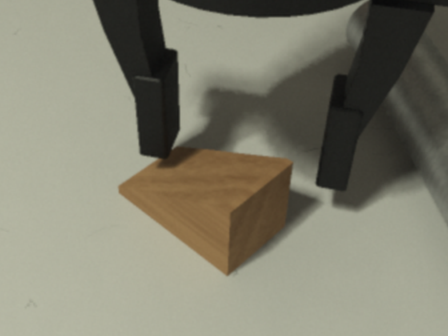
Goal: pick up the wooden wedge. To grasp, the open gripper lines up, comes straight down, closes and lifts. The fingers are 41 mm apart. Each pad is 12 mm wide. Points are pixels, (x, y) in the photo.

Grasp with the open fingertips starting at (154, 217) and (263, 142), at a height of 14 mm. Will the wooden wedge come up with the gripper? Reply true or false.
true
